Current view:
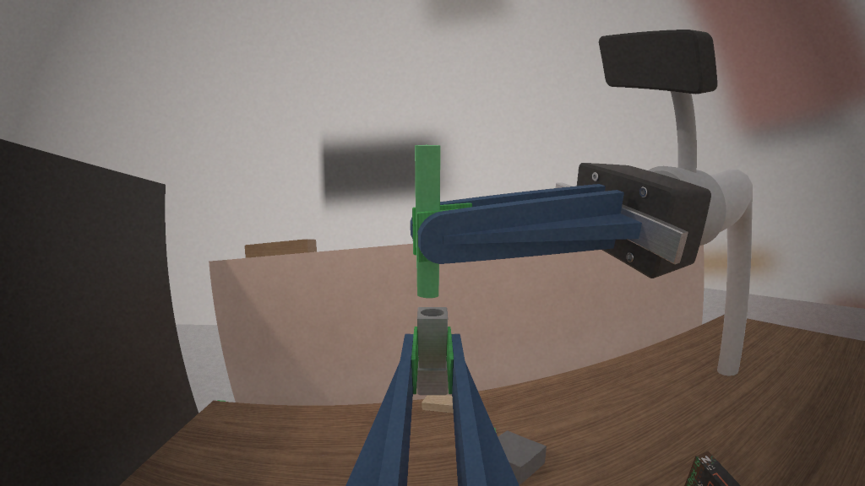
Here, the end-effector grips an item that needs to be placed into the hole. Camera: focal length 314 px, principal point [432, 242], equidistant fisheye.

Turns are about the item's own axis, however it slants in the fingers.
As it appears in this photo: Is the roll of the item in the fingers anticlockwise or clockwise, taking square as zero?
clockwise
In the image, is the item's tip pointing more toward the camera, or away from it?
away
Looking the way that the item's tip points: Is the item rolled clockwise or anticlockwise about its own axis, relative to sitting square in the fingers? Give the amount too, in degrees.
clockwise, 21 degrees
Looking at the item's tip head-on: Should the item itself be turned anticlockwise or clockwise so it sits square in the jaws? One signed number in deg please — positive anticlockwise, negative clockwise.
-21
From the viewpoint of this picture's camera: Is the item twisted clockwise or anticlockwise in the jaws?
clockwise
